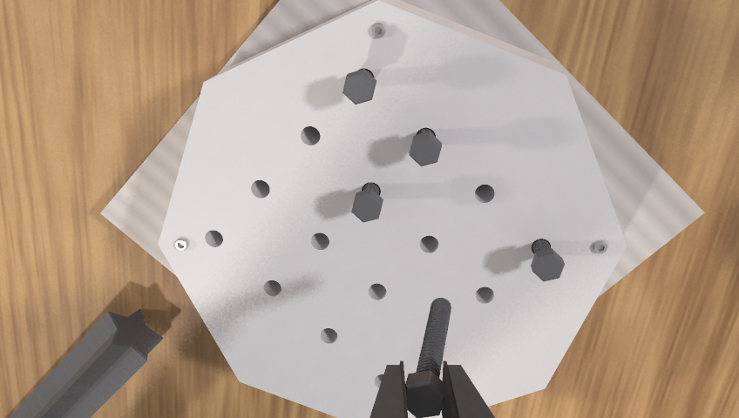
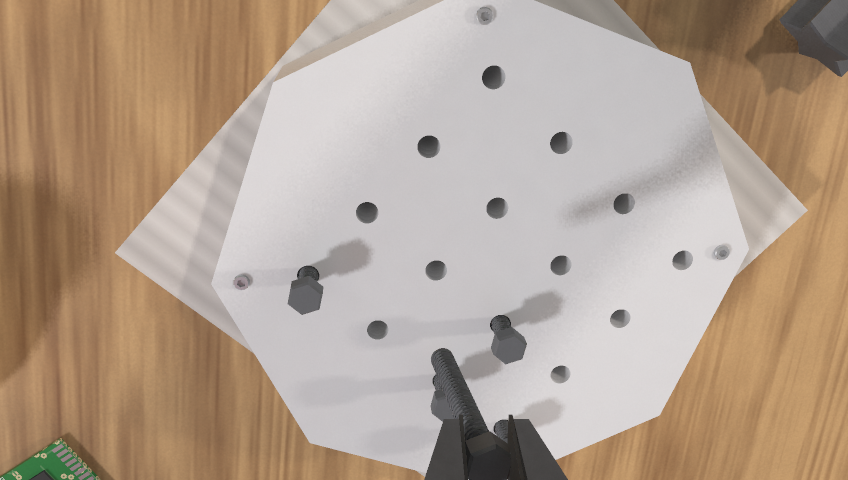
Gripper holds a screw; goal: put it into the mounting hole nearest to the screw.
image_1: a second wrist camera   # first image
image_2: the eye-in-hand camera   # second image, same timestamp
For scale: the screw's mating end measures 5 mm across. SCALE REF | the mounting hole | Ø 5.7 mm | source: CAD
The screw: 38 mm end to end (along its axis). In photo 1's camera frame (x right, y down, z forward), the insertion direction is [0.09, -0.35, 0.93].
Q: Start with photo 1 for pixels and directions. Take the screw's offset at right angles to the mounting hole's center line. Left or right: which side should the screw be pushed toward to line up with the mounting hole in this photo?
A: left

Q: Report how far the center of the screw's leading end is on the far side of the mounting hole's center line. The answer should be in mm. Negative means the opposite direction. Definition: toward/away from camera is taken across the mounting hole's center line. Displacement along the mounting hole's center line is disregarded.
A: -2.1

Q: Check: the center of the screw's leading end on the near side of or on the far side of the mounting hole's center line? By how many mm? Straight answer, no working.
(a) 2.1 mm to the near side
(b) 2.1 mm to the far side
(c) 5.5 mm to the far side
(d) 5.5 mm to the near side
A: a

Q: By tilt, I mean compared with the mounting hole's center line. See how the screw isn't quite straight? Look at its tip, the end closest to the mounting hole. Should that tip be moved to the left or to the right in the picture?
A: Left

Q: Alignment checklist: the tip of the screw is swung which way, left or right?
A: right
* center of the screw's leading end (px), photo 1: (441,306)
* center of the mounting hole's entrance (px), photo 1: (429,244)
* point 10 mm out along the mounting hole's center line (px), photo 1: (429,258)
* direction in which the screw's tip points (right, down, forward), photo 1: [0.19, -0.35, 0.92]
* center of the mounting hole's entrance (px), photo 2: (436,270)
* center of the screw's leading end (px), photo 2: (441,357)
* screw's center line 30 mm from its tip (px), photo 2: (478,440)
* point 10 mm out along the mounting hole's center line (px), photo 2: (440,286)
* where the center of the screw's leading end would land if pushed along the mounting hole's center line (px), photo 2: (424,278)
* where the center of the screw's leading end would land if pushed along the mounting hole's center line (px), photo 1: (439,238)

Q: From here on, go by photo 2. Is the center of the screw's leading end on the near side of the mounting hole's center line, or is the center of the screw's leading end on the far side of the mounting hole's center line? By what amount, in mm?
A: far side, 1.5 mm
